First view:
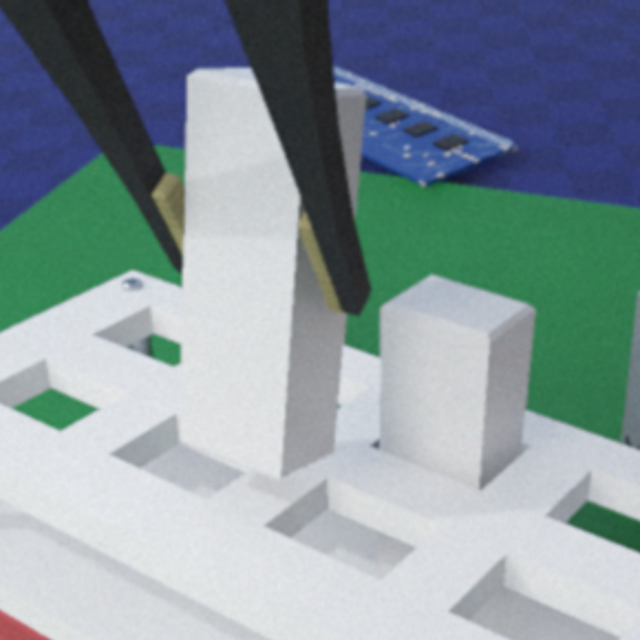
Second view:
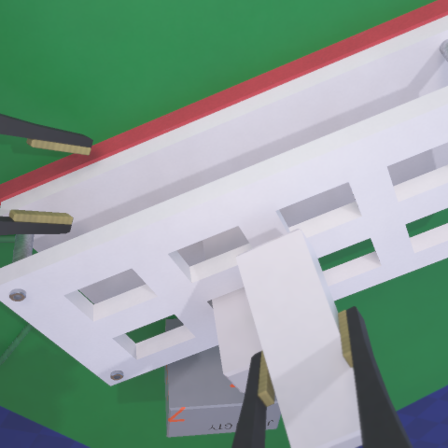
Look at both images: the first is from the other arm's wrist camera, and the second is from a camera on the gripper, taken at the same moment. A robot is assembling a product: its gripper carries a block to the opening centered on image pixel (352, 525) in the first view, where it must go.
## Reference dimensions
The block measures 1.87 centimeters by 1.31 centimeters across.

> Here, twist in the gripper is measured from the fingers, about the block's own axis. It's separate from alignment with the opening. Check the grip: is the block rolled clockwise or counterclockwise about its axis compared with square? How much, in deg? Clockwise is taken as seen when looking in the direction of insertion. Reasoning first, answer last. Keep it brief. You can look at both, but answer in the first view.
Across its leading end, its midline runs from (213, 435) to (302, 468)
Square in the fingers, that would run from (209, 437) to (306, 466)
So it's rolled about 7° clockwise
So: clockwise, 7°
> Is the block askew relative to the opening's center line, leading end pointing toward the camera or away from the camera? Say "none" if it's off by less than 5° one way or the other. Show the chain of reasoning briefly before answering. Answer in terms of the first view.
If it were straight, the block would be seen about 57° from end-on
It's seen about 66° from end-on
Its tail end leans 66 - 57 = 9° away from the camera, so its leading end points toward the camera
So: toward
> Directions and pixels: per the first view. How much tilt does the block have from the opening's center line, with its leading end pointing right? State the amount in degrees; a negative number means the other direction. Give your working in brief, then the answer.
Leading end at (257, 451)
30 mm back along its center line: (268, 250)
If it were straight, that would be at (244, 262)
The difference has a component of 23.4 px right
At about 7.46 px/mm, that's 23.4 / 7.46 = 3.1 mm
Its tail end leans asin(3.1 / 30) = 6° that way, so its leading end points left
So: -6
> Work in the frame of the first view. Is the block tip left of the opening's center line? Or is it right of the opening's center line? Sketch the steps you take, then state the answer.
Leading end at (257, 451), opening at (352, 525)
Gap along the axis ≈ 6.5 mm
Pushed straight in, it lands at (259, 487)
Its miss has a component of 91.5 px left
Scale that way ≈ 6.74 px/mm
Offset = 91.5 / 6.74 = 13.6 mm
So: left
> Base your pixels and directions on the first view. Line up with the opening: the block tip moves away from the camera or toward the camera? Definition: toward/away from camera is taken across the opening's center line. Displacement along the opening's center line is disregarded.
toward
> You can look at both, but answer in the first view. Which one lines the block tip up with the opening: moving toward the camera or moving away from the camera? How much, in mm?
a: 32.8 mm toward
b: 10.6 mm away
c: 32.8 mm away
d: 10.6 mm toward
d
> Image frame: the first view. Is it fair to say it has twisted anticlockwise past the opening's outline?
Yes
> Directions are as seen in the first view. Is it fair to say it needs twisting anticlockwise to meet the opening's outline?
No
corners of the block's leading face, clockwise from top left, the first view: (187, 445), (237, 425), (325, 457), (278, 480)
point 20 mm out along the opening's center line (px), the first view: (351, 407)
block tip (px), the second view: (274, 249)
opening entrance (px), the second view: (214, 255)
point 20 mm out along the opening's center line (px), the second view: (224, 315)
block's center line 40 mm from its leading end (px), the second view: (323, 394)
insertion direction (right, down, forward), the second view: [-0.20, -0.67, 0.71]
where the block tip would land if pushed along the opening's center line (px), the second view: (270, 231)
